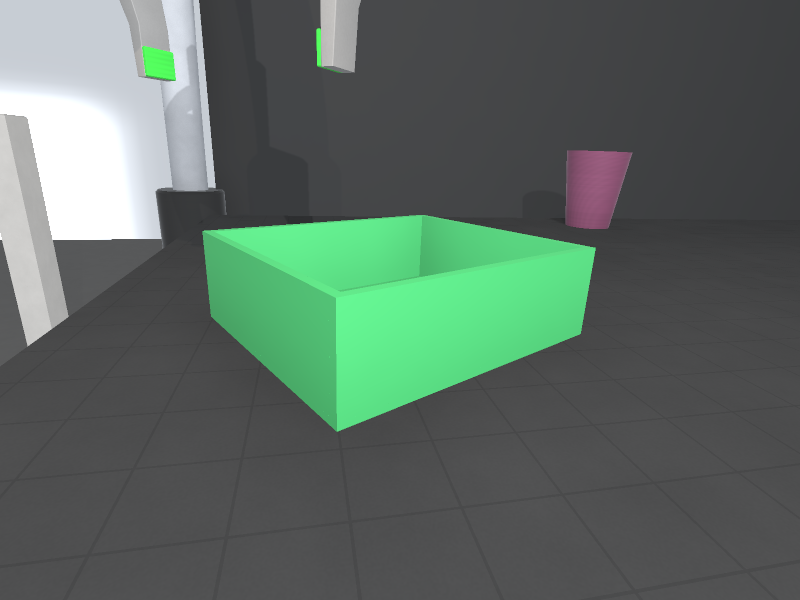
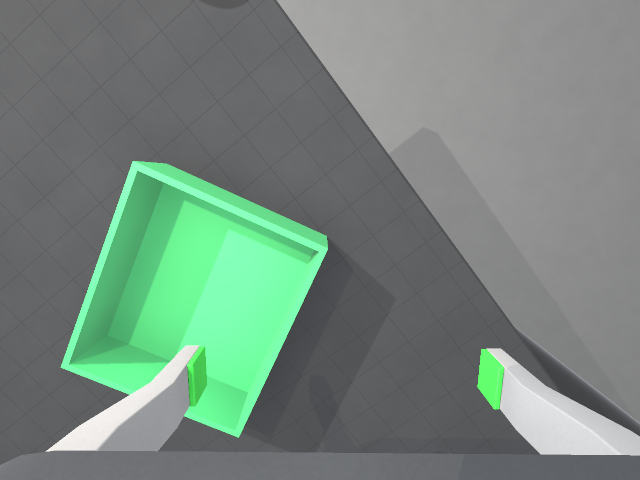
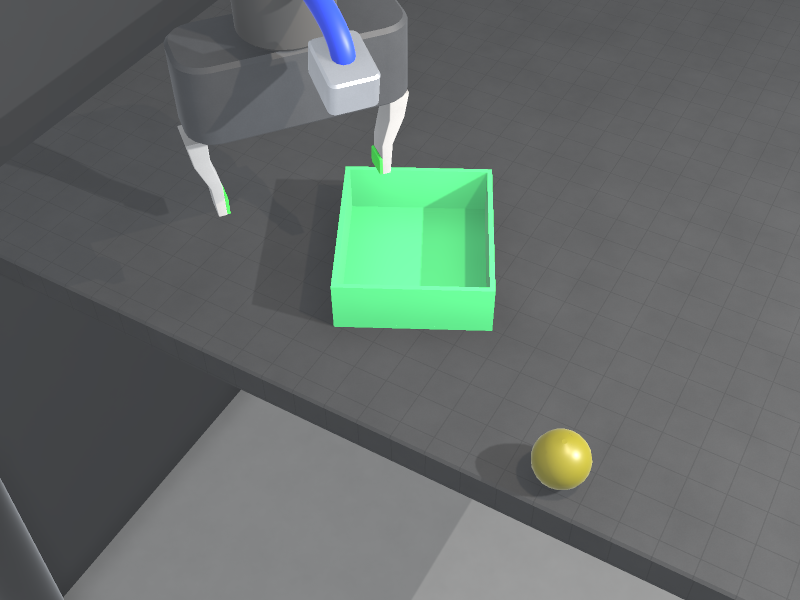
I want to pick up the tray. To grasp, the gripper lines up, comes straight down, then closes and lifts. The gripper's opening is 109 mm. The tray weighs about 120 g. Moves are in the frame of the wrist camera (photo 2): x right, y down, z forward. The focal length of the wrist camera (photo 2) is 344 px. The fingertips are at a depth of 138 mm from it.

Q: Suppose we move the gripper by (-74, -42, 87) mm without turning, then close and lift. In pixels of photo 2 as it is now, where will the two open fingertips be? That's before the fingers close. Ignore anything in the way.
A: (137, 253) and (304, 254)

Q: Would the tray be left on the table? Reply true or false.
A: true

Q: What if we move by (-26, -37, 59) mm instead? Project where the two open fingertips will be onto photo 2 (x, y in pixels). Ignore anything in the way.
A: (195, 262) and (386, 264)

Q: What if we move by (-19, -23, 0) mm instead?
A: (159, 307) and (431, 309)
